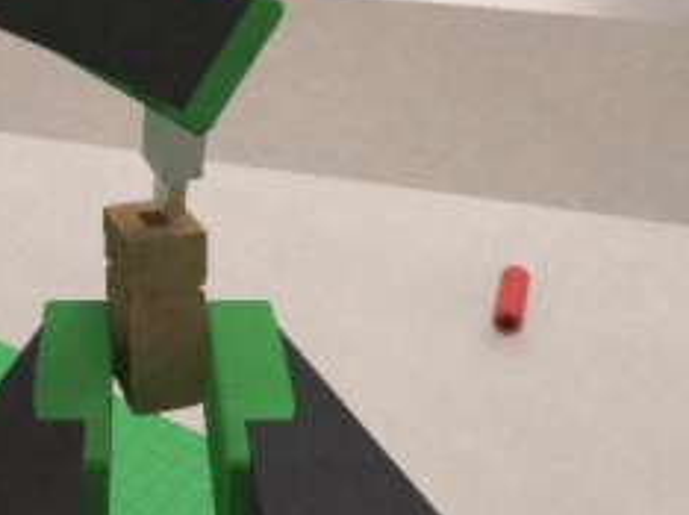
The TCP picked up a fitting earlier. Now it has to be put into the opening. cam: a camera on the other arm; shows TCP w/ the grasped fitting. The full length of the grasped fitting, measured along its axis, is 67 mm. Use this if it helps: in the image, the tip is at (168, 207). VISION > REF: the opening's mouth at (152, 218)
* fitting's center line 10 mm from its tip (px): (174, 133)
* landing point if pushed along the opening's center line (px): (168, 216)
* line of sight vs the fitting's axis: 54.9°
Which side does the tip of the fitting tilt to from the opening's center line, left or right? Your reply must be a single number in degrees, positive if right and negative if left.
-4.1
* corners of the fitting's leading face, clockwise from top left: (152, 199), (170, 195), (184, 216), (165, 219)
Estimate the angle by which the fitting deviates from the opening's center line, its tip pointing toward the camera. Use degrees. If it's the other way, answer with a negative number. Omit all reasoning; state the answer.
-13.7
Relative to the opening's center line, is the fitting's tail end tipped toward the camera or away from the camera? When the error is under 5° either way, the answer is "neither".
toward
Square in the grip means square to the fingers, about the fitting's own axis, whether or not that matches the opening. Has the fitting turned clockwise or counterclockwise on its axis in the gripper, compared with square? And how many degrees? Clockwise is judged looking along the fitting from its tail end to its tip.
Can't tell exactly from this view: somewhere between 2.0° clockwise and 35.0° counterclockwise. A closer look or another angle would help.
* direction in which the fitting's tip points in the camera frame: [-0.03, 0.80, 0.60]
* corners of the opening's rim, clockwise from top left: (135, 212), (158, 209), (171, 224), (146, 227)
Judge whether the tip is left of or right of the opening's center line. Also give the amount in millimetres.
right, 1.8 mm
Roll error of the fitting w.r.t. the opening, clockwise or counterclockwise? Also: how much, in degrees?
Hard to tell from this view: probably between 1.0° clockwise and 36.0° counterclockwise. A closer look or another angle would help.
